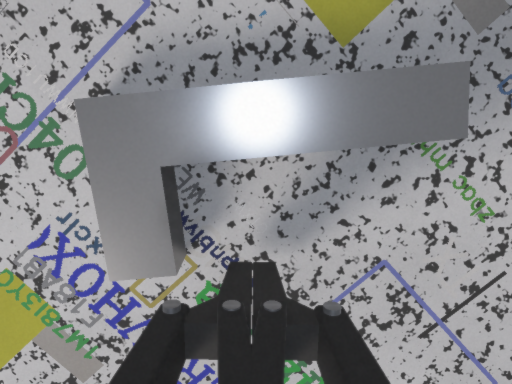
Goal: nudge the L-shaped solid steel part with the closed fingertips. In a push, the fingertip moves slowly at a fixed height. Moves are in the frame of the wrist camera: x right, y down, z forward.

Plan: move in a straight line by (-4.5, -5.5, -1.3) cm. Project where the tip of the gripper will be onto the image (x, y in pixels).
(105, 107)

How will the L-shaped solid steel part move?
It slides, and turns clockwise by about 30° (seen from above).

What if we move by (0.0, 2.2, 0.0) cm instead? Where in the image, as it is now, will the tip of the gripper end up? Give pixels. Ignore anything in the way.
(252, 337)

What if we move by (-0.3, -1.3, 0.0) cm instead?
(244, 237)

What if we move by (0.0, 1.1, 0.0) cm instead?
(252, 306)
